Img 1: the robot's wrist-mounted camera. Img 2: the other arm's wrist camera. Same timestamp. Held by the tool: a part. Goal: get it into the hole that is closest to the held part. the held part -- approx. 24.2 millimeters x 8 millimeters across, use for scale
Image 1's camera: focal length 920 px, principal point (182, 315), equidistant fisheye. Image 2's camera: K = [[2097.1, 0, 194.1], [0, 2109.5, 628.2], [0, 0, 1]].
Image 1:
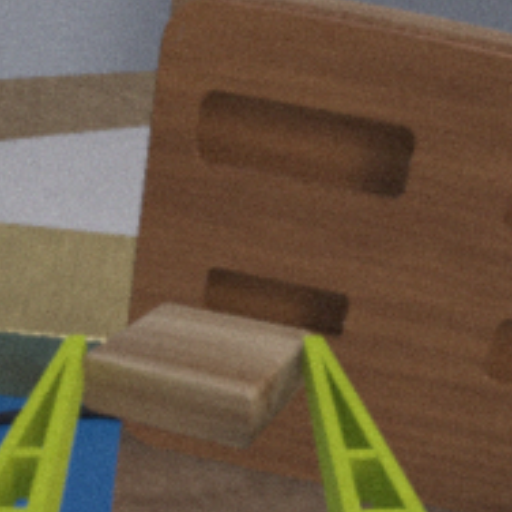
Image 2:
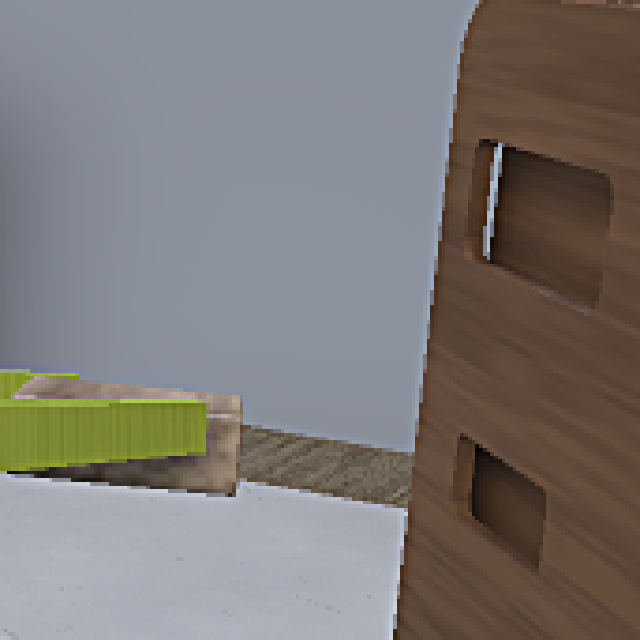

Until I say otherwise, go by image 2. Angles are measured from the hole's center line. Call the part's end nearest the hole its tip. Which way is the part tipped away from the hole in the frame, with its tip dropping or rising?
dropping
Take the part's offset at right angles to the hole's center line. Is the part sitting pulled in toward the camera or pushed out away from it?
Pushed out away from the camera, 2.4 mm.
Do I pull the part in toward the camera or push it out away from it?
Pull it in toward the camera, 2.4 mm.
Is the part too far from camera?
Yes
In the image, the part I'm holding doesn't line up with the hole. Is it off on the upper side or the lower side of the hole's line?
upper
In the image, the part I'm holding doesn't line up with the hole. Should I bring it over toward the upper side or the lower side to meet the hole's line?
lower
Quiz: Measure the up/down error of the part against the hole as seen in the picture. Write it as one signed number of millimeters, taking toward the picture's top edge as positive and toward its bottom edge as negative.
+5.4 mm
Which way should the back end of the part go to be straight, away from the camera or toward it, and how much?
Toward the camera, 14.3 degrees.
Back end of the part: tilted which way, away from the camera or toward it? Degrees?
Away from the camera, 14.3°
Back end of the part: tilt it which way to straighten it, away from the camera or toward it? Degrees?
Toward the camera, 14.3°
